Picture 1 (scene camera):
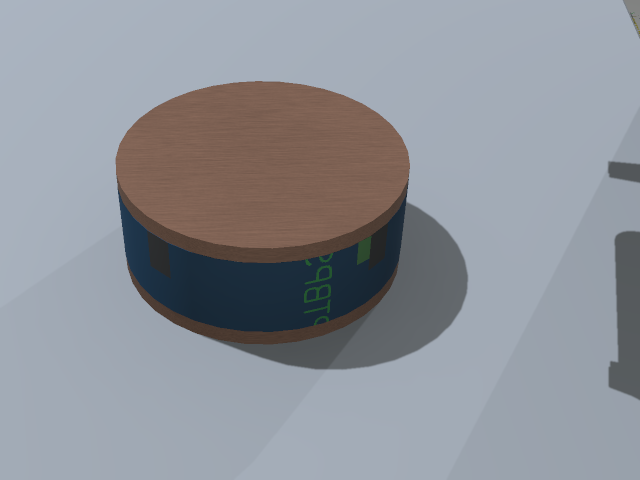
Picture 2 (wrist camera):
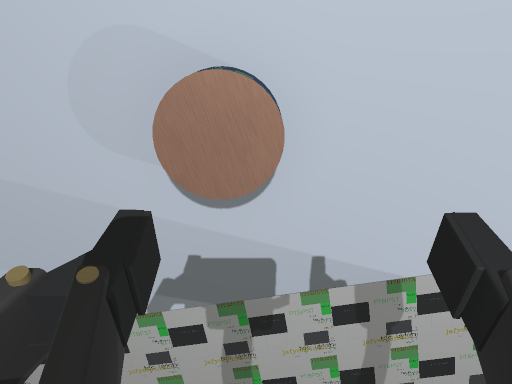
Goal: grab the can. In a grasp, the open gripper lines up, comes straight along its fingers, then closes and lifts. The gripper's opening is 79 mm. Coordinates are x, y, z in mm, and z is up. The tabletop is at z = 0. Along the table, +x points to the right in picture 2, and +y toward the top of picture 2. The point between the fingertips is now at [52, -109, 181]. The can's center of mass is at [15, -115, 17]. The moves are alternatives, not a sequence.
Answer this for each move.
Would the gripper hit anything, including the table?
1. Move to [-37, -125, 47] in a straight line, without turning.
No
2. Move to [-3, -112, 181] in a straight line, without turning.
No
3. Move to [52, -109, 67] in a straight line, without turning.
No
